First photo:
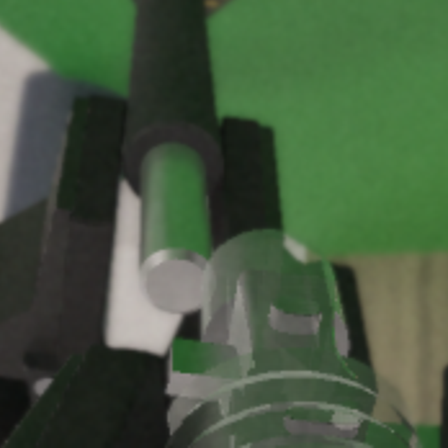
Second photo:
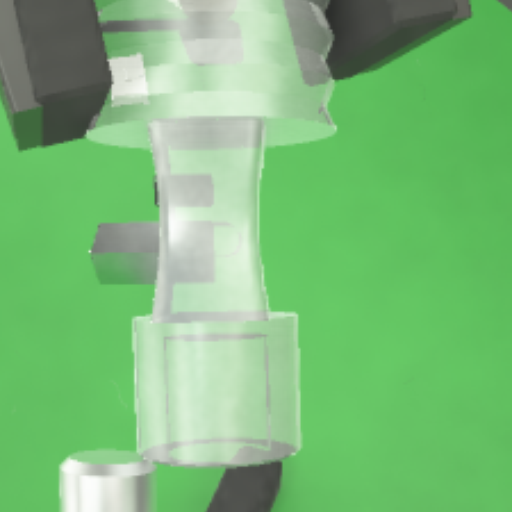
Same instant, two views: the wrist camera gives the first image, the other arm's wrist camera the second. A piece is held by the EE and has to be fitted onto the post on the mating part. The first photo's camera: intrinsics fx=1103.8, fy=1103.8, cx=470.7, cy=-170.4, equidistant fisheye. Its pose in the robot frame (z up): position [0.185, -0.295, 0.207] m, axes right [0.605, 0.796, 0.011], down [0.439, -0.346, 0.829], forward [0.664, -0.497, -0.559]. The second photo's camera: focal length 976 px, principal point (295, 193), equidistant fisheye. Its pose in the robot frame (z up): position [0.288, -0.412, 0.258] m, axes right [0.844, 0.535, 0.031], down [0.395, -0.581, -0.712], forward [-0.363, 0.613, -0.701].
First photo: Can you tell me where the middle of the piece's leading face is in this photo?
(268, 285)
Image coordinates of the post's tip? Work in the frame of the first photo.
(177, 286)
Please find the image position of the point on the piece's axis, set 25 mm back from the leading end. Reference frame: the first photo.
(287, 437)
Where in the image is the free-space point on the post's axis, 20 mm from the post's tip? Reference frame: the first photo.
(183, 404)
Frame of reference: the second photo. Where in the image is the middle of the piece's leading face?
(219, 451)
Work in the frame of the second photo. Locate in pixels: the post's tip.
(108, 456)
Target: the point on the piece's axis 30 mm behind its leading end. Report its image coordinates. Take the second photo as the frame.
(210, 93)
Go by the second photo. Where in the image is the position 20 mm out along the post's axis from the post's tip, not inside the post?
(109, 214)
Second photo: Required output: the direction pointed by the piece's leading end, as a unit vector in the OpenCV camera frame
[0.03, 1.00, -0.07]
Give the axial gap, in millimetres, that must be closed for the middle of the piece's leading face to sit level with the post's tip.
0 mm
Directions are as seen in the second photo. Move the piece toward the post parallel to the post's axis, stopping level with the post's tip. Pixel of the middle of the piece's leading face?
(219, 456)
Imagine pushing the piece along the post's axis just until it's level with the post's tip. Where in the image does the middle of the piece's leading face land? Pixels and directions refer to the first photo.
(267, 283)
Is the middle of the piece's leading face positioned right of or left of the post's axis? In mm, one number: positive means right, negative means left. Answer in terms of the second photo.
9
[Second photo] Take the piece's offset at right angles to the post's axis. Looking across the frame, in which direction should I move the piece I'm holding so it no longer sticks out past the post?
To the left.
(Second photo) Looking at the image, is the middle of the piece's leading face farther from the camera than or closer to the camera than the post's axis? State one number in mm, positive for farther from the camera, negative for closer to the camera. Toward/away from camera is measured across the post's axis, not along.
1
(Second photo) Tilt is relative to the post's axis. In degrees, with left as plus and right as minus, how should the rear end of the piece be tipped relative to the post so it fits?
-2.1°
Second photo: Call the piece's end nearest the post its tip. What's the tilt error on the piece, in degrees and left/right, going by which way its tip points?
2.1° right
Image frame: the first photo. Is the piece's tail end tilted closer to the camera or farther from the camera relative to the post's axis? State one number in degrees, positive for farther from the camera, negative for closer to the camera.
-0.2
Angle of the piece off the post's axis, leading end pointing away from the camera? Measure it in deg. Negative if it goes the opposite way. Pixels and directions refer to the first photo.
0.2
